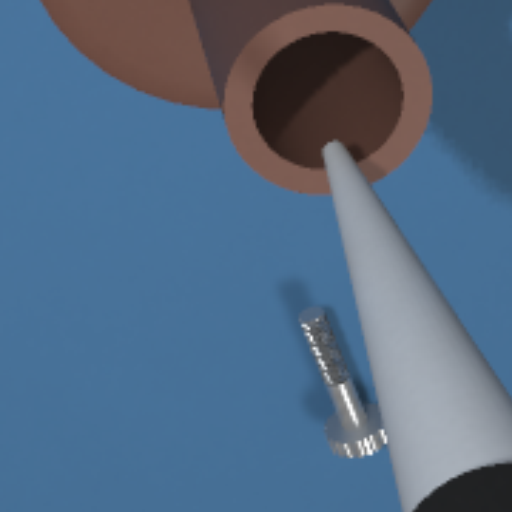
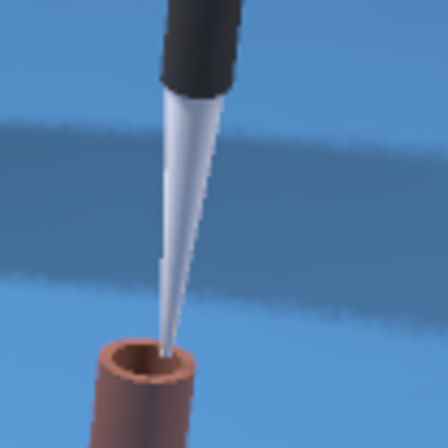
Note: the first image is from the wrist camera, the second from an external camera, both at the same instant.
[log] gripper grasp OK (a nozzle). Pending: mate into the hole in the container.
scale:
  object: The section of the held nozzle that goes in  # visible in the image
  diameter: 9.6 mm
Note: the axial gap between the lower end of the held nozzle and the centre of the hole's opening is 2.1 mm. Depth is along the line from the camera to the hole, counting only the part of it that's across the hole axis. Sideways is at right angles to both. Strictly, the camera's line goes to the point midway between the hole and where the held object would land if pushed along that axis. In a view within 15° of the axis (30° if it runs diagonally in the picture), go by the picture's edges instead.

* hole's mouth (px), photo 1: (327, 101)
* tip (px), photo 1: (334, 151)
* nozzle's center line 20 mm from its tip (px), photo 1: (385, 272)
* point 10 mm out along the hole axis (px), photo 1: (350, 153)
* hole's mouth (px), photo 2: (147, 359)
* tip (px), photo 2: (165, 355)
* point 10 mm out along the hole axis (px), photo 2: (152, 308)
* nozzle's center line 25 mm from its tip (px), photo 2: (180, 225)
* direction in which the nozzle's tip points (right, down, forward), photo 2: [-0.01, 0.90, 0.43]
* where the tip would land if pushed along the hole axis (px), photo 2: (164, 366)
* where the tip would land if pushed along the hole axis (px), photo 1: (329, 141)
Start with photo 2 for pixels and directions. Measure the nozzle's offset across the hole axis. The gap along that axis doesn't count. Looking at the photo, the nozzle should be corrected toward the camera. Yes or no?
No
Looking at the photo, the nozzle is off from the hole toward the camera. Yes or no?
Yes
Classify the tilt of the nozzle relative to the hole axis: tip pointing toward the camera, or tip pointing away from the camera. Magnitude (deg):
0.0 degrees
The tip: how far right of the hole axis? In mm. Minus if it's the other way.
3
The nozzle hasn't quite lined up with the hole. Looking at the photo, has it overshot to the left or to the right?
It has overshot to the right.
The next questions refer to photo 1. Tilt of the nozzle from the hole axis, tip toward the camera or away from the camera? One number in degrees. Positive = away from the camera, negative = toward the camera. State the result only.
0.0
